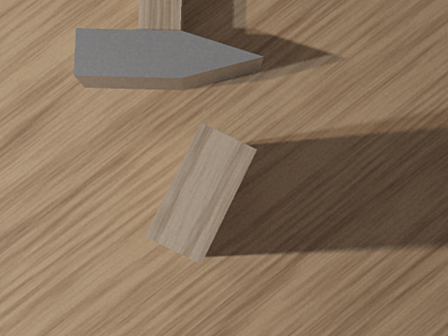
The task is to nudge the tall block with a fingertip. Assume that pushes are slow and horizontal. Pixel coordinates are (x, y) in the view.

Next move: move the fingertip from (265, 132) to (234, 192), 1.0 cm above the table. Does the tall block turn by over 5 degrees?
Yes.
